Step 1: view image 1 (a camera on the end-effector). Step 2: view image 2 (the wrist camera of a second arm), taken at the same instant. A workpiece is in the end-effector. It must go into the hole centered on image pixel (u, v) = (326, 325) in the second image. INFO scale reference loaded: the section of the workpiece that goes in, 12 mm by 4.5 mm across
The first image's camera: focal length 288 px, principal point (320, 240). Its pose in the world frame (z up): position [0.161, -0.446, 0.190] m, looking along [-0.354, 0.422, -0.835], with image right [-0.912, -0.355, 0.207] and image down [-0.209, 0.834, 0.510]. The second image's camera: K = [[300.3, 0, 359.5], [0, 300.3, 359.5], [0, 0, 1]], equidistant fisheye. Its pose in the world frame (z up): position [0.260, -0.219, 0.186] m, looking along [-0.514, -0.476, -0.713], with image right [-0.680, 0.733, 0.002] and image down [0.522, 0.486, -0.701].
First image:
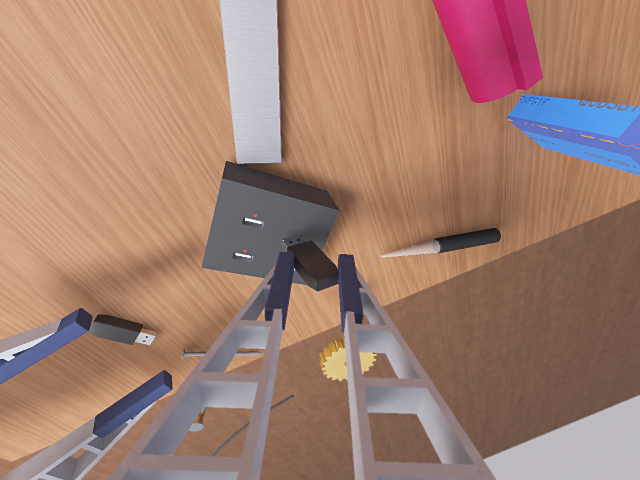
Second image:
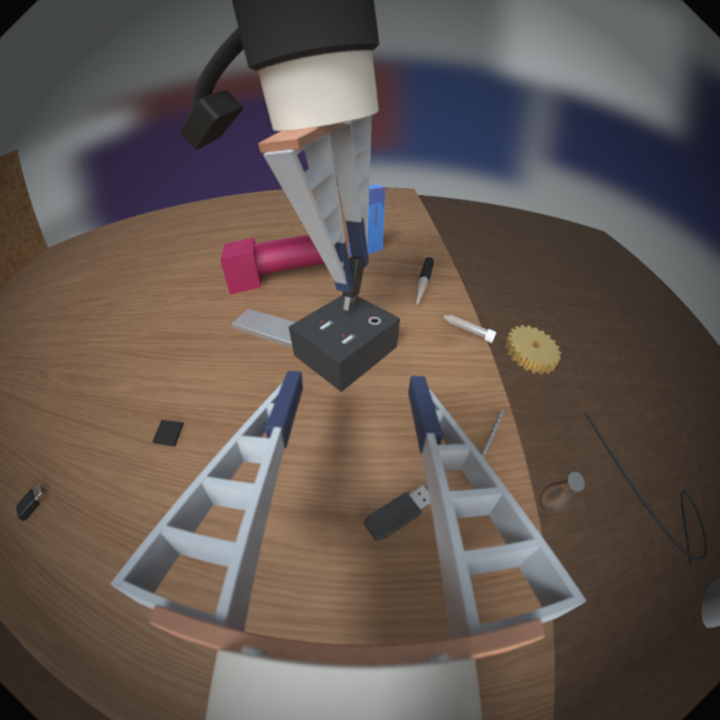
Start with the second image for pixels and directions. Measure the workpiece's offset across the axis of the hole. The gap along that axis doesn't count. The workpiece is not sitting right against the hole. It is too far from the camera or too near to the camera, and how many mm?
Too far from the camera, by 13.8 mm.
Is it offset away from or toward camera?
Away
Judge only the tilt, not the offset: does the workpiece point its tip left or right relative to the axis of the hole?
Left
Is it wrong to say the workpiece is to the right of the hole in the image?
No
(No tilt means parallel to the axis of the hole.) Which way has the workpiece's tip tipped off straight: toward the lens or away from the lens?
Toward the lens, by 15°.
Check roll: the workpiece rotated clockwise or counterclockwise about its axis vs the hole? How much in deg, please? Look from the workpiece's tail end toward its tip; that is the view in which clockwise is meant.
Counterclockwise, 19°
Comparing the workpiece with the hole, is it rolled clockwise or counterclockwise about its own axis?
Counterclockwise
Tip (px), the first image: (290, 239)
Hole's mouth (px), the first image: (253, 223)
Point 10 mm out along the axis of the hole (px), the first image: (253, 231)
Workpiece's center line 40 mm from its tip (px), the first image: (324, 277)
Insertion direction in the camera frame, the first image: [-0.21, -0.51, 0.83]
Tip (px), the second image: (348, 308)
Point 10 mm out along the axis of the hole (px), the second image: (325, 315)
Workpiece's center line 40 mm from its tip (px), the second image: (356, 262)
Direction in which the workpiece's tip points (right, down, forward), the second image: [-0.17, 0.86, 0.48]
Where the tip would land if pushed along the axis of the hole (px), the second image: (348, 313)
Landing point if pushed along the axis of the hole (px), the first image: (289, 235)
